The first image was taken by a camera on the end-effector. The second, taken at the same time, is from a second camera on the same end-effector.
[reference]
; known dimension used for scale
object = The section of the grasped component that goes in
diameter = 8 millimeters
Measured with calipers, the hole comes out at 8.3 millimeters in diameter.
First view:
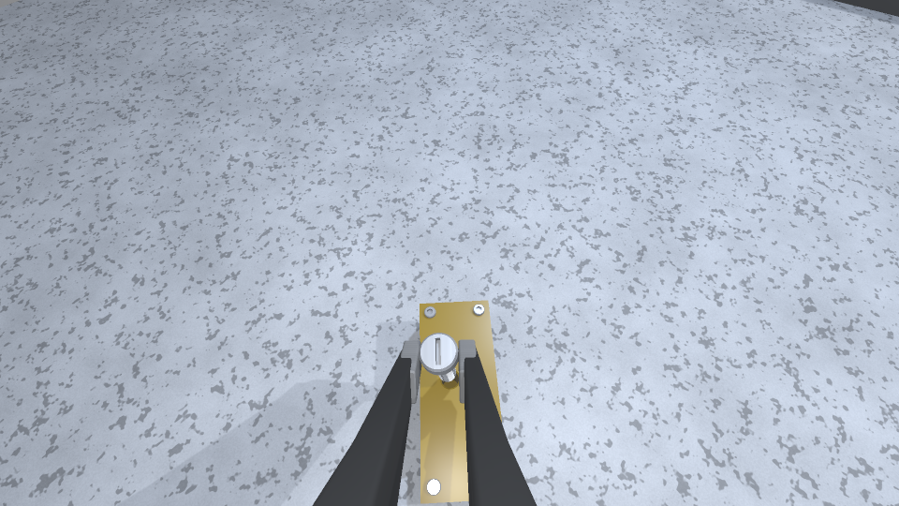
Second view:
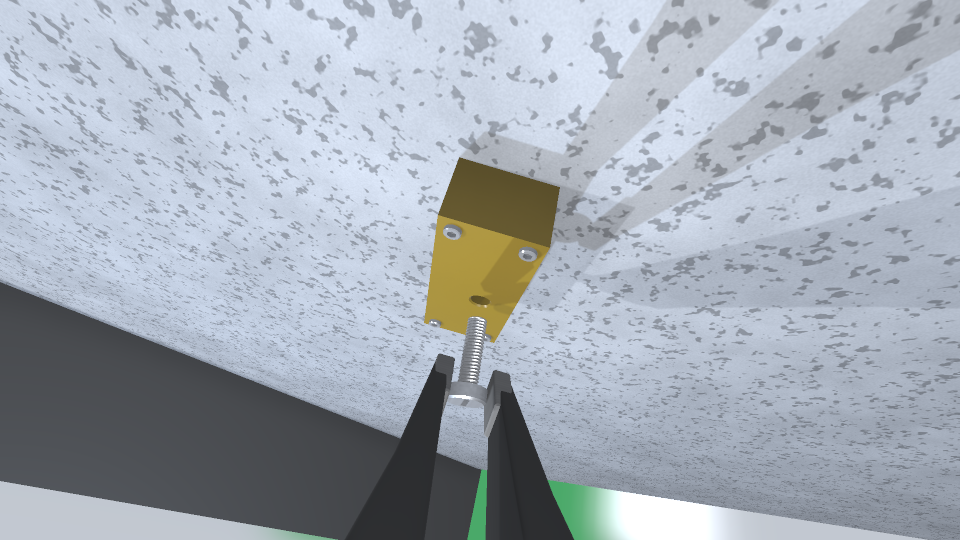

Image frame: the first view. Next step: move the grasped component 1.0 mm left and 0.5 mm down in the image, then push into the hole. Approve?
Not yet. That move goes the wrong way. Tilt the grasped component's back end 5° right, pivoting on its leading end. Move the grasped component 1.0 mm right and 0.5 mm down in the image. Then push it straight in.
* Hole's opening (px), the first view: [450, 378]
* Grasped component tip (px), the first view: [447, 373]
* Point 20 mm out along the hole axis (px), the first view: [449, 367]
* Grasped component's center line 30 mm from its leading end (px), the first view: [439, 353]
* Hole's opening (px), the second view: [480, 301]
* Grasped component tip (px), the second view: [477, 320]
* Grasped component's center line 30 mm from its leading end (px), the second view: [466, 395]
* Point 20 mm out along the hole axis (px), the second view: [468, 346]
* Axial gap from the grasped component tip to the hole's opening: 8.1 mm
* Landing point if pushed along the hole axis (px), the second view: [482, 302]
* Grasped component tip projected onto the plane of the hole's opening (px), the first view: [448, 377]
